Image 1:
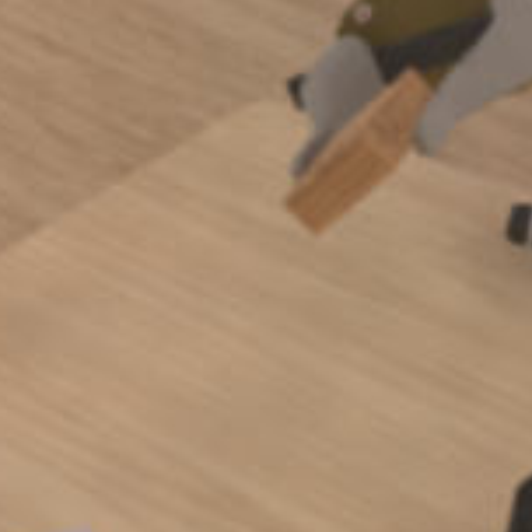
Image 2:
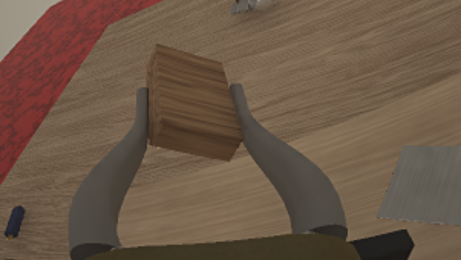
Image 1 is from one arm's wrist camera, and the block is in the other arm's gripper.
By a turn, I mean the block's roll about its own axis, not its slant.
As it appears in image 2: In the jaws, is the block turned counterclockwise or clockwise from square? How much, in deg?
Clockwise, 23°
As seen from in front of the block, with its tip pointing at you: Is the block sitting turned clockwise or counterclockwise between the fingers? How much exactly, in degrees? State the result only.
Counterclockwise, 23°
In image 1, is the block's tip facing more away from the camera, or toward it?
Toward
